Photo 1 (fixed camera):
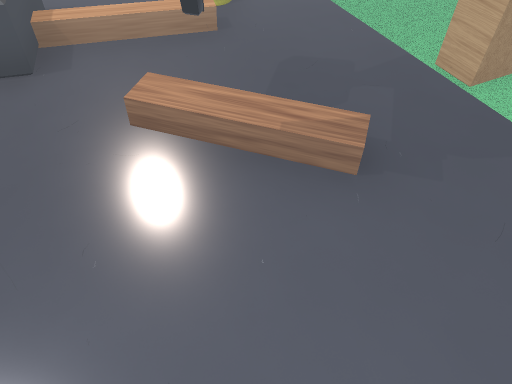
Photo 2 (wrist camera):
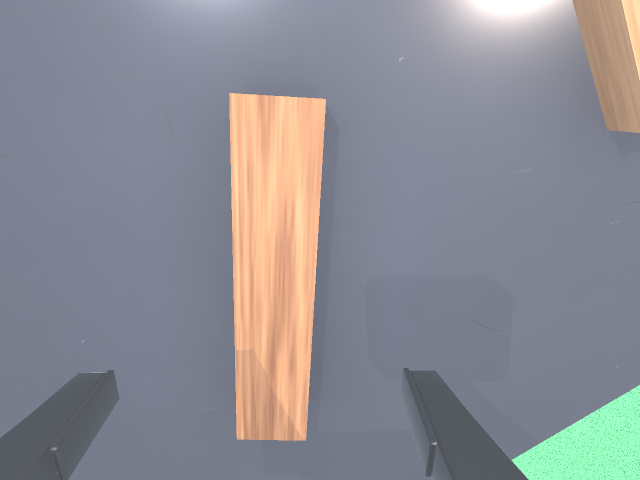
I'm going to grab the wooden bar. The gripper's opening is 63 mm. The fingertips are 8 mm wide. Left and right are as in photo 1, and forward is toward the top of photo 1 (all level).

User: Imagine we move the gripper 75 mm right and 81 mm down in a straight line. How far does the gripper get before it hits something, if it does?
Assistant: About 95 mm
